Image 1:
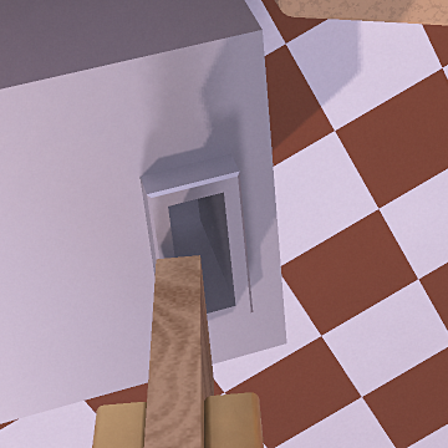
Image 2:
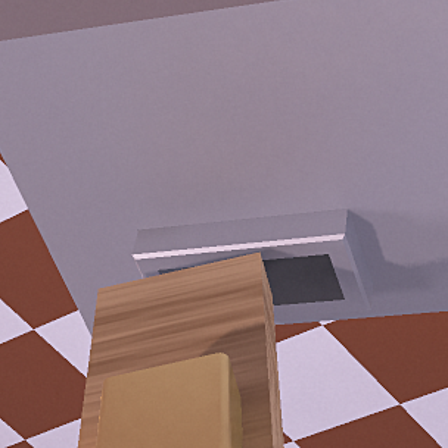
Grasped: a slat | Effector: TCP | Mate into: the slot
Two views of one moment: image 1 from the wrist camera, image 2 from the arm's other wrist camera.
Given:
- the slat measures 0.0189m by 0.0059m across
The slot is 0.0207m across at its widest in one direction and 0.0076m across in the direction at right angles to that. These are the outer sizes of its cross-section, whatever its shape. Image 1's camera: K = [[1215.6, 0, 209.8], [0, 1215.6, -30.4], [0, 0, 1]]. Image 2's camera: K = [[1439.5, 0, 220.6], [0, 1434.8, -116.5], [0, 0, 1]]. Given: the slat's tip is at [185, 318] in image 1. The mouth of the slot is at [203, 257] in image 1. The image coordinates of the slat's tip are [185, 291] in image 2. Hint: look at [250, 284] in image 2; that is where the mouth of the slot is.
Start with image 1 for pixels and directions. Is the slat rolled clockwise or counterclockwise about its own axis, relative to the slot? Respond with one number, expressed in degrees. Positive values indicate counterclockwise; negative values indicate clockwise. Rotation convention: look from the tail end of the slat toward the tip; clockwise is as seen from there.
-1
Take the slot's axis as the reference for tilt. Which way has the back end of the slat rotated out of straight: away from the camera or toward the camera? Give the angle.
Toward the camera, 16°
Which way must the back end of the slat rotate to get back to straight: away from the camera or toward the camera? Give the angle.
Away from the camera, 16°
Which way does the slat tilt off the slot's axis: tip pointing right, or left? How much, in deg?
11 degrees right
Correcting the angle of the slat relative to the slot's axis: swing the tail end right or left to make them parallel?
Right
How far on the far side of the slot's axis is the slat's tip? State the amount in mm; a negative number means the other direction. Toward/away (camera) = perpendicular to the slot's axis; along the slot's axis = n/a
+5.3
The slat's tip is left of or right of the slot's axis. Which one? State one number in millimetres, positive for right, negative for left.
-5.1
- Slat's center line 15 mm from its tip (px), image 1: [184, 387]
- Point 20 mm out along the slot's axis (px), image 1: [246, 366]
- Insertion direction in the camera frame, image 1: [-0.27, -0.46, 0.85]
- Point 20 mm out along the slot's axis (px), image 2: [226, 432]
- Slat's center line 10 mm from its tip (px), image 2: [184, 343]
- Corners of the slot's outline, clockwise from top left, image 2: [157, 270], [328, 253], [345, 299], [177, 313]
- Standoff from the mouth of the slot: 4.0 mm
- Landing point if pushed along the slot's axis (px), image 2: [191, 265]
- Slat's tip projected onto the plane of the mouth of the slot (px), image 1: [178, 298]
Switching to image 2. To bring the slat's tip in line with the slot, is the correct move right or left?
Right
